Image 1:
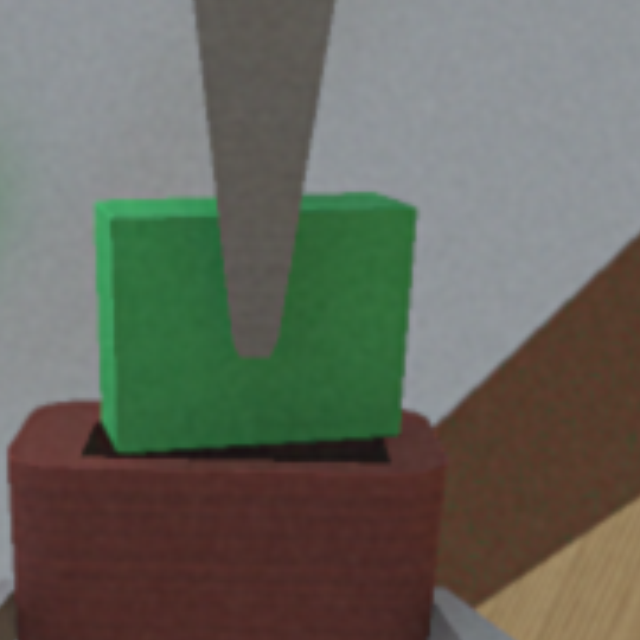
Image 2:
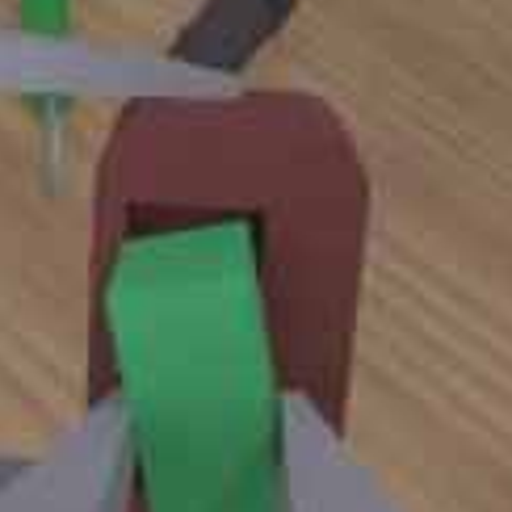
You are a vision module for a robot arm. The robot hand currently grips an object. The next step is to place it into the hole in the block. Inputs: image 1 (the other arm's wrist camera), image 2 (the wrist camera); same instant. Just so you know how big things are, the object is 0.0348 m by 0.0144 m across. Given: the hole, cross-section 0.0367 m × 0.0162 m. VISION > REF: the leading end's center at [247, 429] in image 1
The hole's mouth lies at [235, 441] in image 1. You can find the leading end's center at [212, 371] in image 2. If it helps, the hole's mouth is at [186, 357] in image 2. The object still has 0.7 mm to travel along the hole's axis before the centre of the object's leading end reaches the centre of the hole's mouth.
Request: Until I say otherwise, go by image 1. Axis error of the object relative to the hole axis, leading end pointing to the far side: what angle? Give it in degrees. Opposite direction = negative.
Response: 1
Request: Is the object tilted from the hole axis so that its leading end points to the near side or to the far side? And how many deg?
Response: Far side, 1°
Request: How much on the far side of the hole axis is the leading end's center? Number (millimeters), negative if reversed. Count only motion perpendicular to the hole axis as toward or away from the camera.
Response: 3.2
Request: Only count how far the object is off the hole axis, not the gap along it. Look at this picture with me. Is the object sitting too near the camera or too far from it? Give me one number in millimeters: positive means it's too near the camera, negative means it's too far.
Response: -3.2 mm
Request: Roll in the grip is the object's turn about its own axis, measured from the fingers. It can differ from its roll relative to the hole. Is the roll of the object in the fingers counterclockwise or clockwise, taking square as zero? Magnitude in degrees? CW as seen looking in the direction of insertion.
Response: Counterclockwise, 12°
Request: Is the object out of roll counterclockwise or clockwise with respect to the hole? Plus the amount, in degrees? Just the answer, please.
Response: Counterclockwise, 14°
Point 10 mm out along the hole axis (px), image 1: [238, 359]
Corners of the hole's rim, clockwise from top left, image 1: [95, 421], [380, 427], [392, 463], [79, 457]
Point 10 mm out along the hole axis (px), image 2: [184, 384]
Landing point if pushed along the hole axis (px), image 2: [212, 369]
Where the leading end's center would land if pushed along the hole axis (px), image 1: [247, 435]
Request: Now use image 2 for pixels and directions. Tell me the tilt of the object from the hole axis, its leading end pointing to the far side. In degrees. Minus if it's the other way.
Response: 1
